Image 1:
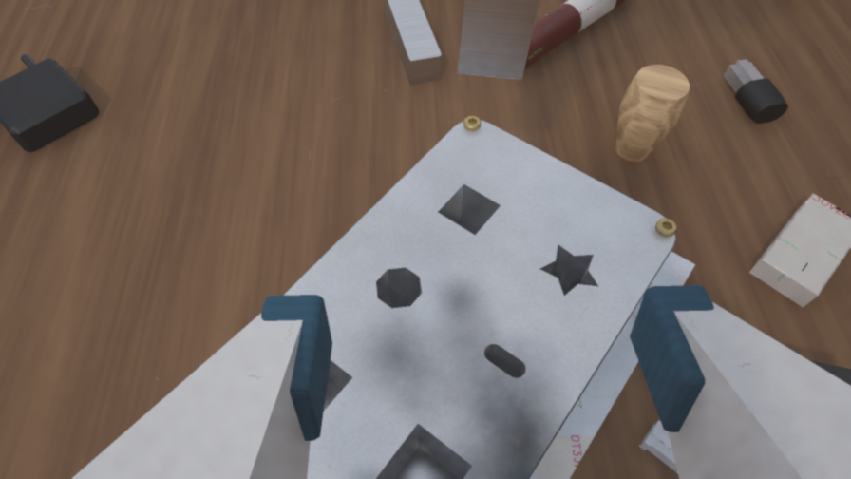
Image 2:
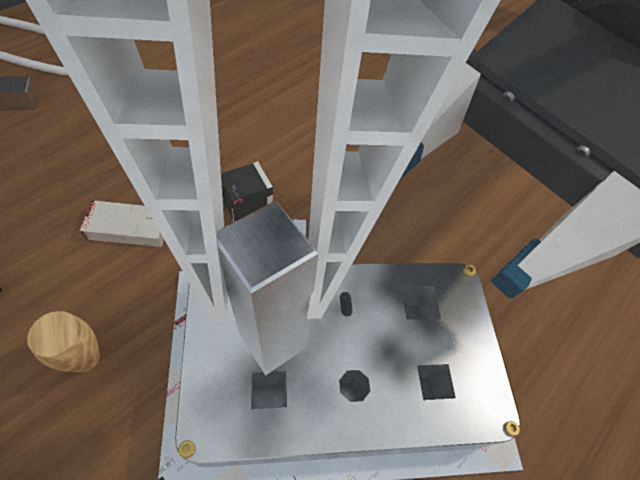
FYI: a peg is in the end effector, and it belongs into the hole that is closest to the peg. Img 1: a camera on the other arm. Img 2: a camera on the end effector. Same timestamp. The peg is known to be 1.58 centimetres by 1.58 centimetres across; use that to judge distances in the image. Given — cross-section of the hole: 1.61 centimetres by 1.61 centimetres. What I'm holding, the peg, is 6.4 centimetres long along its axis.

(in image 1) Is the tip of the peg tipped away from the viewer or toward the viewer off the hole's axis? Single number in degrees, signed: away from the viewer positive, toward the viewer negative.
-2

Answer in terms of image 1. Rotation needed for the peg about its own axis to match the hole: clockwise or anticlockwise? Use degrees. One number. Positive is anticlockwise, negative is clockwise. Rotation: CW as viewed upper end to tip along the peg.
-32

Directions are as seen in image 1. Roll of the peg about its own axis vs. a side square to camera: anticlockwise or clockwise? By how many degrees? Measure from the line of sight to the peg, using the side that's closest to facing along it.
4° anticlockwise

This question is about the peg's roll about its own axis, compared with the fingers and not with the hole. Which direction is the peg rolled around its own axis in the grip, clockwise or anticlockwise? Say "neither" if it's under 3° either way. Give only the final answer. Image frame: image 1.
Anticlockwise

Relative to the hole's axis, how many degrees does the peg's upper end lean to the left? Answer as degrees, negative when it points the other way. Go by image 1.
-2
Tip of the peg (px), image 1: (490,58)
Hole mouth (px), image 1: (469,208)
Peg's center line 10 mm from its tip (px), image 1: (496,22)
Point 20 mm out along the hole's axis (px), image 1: (473,172)
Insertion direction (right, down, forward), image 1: [0.00, 0.54, 0.84]
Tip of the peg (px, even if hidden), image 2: (273,341)
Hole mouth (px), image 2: (268,389)
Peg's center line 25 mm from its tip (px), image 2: (270,313)
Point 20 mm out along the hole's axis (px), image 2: (269,379)
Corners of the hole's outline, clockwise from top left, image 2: (251,372), (286,371), (287,407), (250,409)
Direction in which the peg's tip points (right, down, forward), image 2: [-0.06, 0.51, 0.86]
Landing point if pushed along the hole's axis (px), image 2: (270,386)
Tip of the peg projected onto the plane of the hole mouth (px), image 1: (471,212)
